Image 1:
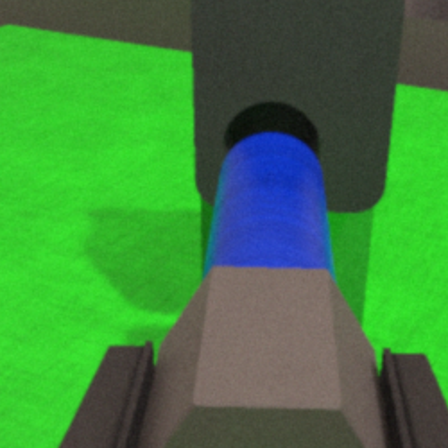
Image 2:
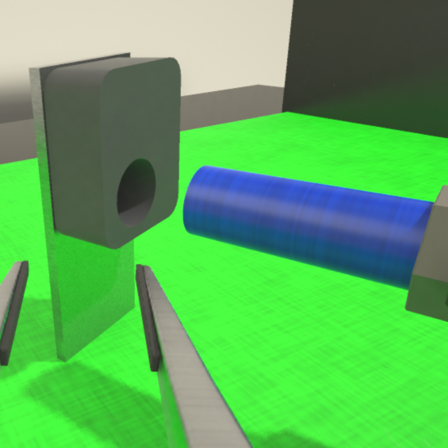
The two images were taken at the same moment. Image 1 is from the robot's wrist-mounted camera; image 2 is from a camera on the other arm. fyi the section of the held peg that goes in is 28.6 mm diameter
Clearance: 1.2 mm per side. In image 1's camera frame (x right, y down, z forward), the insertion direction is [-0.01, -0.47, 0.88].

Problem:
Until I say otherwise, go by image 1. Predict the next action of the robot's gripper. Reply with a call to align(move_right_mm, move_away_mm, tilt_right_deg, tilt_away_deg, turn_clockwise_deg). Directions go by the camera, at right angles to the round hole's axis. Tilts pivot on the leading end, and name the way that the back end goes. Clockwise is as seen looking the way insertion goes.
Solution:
align(-0.2, 2.1, 0, -1, 0)
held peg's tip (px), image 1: (271, 181)
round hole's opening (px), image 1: (271, 149)
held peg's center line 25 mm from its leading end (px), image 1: (270, 222)
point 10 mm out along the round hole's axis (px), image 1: (271, 161)
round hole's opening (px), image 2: (137, 193)
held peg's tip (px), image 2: (199, 200)
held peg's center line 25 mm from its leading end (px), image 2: (261, 213)
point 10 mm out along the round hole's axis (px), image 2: (156, 196)
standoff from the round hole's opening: 30 mm
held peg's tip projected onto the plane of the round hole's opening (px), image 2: (137, 188)
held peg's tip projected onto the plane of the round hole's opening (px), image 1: (272, 143)
